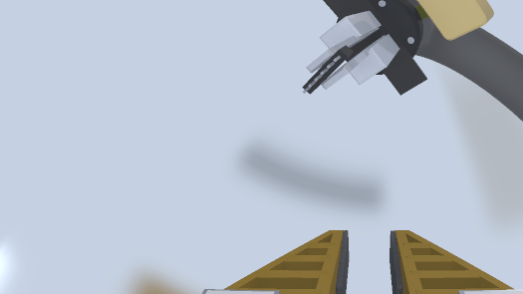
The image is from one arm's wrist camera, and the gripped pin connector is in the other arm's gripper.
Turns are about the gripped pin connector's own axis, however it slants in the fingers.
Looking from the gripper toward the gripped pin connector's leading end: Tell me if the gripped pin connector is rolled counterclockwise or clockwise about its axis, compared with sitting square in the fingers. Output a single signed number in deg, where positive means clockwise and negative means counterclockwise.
7

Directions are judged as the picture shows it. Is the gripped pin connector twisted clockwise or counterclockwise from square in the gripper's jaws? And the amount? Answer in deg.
7 deg counterclockwise

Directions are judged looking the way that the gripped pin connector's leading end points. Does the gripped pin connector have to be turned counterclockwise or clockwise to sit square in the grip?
Counterclockwise

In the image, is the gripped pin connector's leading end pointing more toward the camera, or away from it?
Toward
